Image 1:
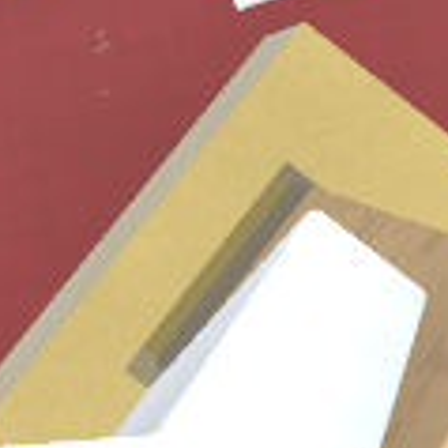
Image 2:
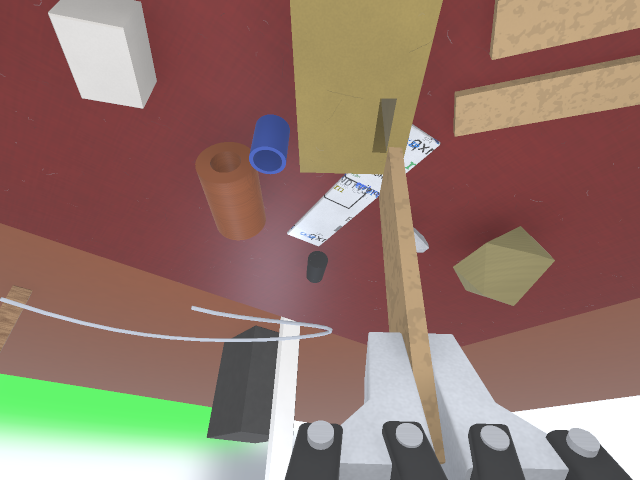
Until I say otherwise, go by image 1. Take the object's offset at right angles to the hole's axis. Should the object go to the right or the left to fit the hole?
It should go to the right.
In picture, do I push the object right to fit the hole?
Yes
